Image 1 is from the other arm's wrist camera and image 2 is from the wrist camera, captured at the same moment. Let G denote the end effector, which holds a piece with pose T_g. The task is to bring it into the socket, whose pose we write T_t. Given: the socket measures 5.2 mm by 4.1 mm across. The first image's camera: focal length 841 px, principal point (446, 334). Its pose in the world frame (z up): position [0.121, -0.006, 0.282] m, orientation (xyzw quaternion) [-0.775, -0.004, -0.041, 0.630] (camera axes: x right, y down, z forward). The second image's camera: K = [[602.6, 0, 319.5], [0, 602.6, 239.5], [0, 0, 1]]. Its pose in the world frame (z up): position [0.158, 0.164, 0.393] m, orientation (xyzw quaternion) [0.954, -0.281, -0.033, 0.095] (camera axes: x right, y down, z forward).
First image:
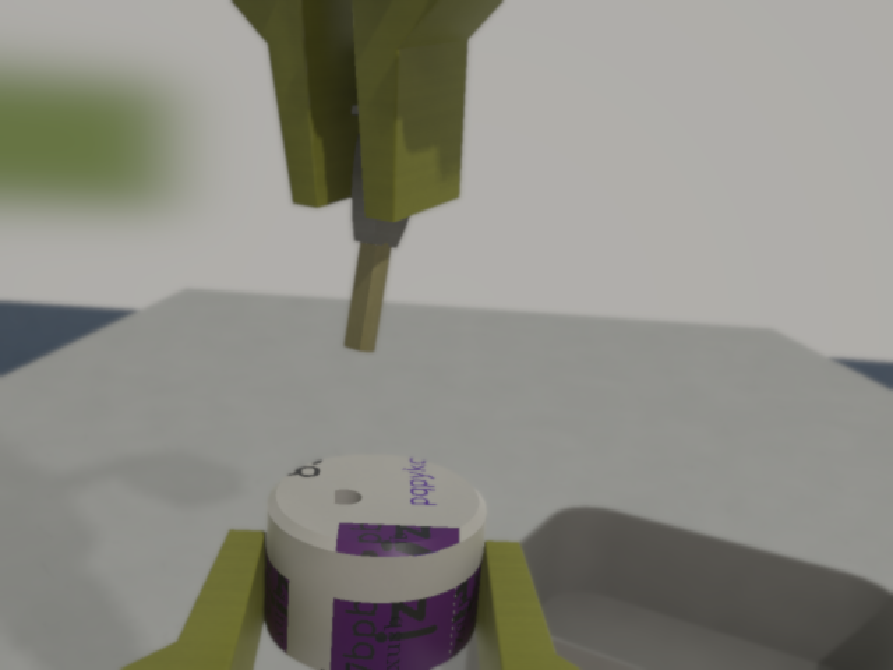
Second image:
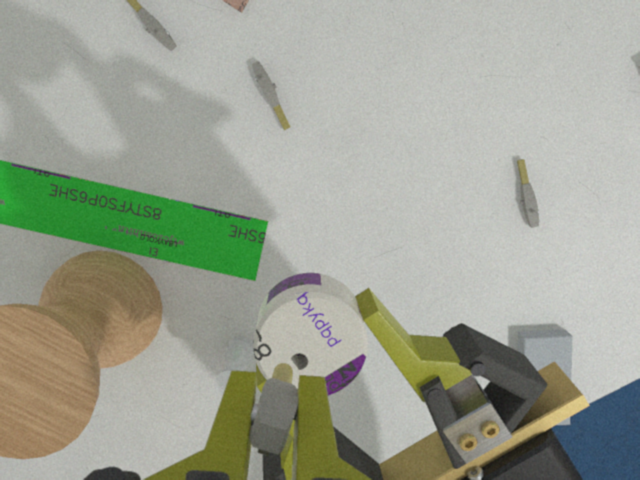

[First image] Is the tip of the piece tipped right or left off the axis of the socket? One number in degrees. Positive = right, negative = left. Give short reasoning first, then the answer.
Tip at (358, 349)
10 mm back along its center line: (369, 283)
If it were straight, that would be at (361, 284)
The difference has a component of 7.4 px right
At about 6.79 px/mm, that's 7.4 / 6.79 = 1.1 mm
Its tail end leans asin(1.1 / 10) = 6° that way, so its tip points left
Final answer: -6
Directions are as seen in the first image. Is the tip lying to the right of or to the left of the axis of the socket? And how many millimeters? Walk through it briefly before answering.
Tip at (358, 349), socket at (344, 496)
Gap along the axis ≈ 20.4 mm
Pushed straight in, it lands at (352, 475)
Its miss has a component of 6.6 px right
Scale that way ≈ 6.64 px/mm
Offset = 6.6 / 6.64 = 1.0 mm
Final answer: Right, 1.0 mm
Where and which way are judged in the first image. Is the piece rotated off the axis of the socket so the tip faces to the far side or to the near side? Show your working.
Tip at (358, 349)
10 mm back along its center line: (369, 283)
If it were straight, that would be at (361, 284)
The difference has a component of 2.3 px to the far side
At about 1.34 px/mm, that's 2.3 / 1.34 = 1.7 mm
Its tail end leans asin(1.7 / 10) = 10° that way, so its tip points to the near side
Final answer: Near side
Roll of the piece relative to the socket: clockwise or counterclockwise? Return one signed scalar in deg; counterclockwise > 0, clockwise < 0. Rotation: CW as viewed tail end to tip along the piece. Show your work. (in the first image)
Across its tip, its midline runs from (348, 348) to (368, 350)
Matched to the socket, that would run from (345, 347) to (371, 351)
So it's rolled about 39° counterclockwise
Final answer: 39
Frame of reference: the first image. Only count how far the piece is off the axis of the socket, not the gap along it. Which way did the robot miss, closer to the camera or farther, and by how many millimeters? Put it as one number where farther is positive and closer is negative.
+7.6 mm
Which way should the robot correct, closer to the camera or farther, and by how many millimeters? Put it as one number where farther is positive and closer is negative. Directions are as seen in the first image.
-7.6 mm
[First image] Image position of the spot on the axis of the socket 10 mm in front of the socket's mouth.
(347, 433)
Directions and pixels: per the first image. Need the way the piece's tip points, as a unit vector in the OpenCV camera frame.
[-0.17, 0.98, 0.07]
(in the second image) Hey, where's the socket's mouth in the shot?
(299, 361)
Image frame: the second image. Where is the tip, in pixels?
(283, 372)
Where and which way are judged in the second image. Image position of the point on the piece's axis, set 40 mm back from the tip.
(271, 428)
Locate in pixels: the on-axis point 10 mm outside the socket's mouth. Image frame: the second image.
(298, 377)
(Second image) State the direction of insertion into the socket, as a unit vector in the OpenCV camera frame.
[-0.02, -0.24, 0.97]
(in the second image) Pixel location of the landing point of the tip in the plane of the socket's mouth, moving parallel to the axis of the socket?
(286, 339)
